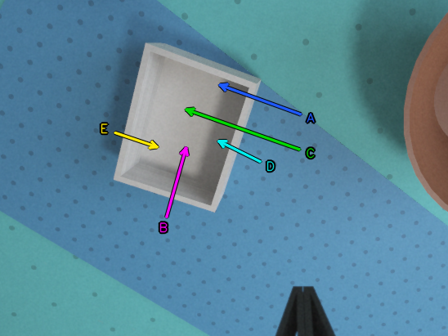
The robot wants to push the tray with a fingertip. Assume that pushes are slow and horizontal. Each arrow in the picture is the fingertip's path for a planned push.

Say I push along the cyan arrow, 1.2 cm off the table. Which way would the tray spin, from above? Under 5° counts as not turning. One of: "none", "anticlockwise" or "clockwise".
none
